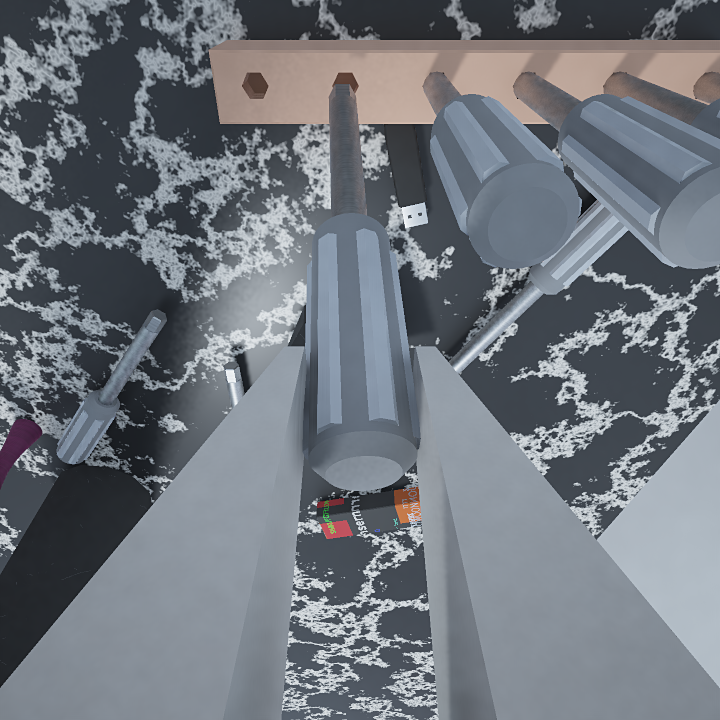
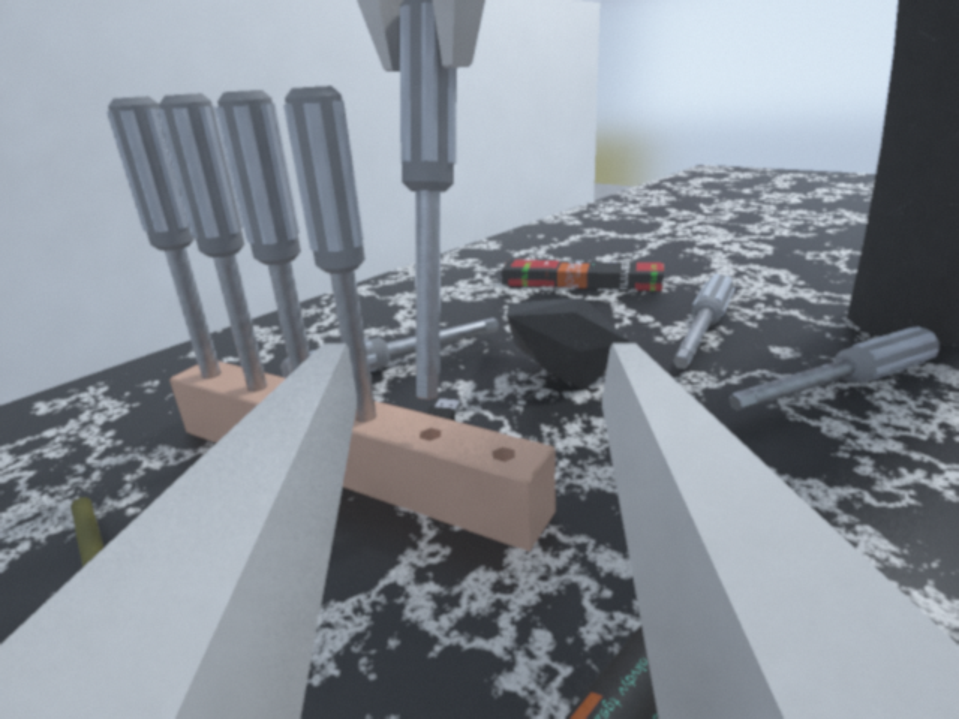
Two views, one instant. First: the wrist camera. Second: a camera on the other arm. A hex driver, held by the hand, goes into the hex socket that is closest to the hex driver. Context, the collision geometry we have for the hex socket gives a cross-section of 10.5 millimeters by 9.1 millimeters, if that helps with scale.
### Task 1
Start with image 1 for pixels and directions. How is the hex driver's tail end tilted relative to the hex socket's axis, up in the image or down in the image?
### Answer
down
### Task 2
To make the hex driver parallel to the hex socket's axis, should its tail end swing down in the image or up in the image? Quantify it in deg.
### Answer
13.8° up
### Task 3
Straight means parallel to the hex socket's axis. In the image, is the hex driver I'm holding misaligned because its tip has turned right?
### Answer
No
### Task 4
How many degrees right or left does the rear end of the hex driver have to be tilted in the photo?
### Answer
2.7° left.
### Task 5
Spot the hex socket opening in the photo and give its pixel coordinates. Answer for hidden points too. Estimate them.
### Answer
(345, 86)
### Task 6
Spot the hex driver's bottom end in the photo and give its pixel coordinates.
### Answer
(342, 95)
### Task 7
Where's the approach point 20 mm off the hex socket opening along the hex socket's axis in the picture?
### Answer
(344, 96)
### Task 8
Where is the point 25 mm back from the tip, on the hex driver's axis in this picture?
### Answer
(344, 130)
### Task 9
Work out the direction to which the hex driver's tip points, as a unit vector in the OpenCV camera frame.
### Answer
[-0.05, -0.78, 0.62]
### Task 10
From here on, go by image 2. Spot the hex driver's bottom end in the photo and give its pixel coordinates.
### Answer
(427, 396)
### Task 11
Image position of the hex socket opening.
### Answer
(430, 434)
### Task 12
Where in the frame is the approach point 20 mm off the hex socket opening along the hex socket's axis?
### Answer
(426, 393)
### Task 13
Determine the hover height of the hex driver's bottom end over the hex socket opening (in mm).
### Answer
18.7
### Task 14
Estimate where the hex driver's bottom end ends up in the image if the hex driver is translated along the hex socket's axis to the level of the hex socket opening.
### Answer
(431, 434)
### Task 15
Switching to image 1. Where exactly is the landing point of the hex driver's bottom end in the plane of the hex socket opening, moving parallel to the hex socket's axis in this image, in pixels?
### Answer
(343, 86)
